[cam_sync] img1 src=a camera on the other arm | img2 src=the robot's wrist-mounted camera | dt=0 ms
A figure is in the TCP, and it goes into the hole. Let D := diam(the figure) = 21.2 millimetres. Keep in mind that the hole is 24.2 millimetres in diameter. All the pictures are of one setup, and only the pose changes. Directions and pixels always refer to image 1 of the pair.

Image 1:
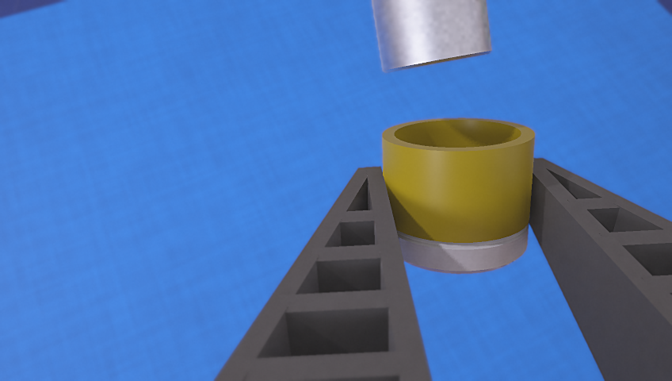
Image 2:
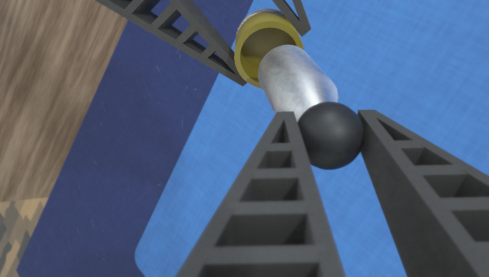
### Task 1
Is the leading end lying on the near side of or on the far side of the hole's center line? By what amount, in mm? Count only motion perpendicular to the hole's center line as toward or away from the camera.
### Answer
4 mm to the far side

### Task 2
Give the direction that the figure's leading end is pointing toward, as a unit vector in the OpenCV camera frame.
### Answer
[0.18, 0.97, 0.19]

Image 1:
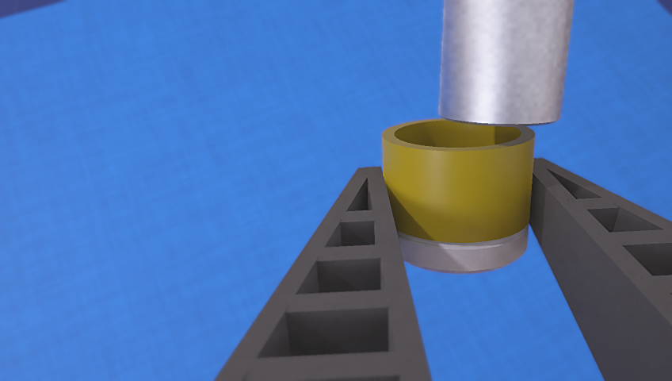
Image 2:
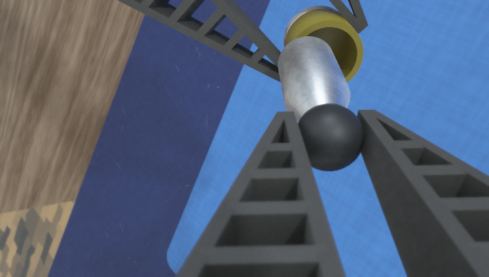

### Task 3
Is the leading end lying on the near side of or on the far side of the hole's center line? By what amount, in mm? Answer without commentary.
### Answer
4 mm to the near side

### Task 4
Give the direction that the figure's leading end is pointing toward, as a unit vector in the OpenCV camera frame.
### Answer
[0.01, 0.96, 0.28]

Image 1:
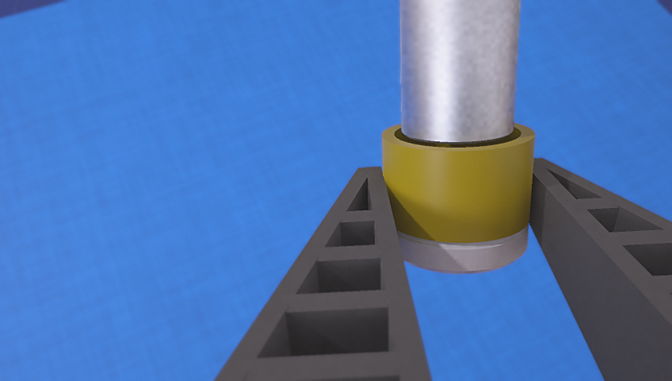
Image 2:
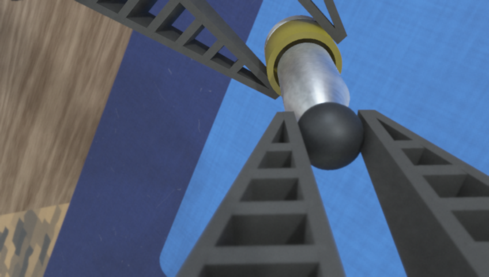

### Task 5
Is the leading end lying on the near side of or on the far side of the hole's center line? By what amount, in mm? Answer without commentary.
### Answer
0 mm

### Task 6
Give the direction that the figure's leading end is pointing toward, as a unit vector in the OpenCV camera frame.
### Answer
[0.05, 0.95, 0.32]
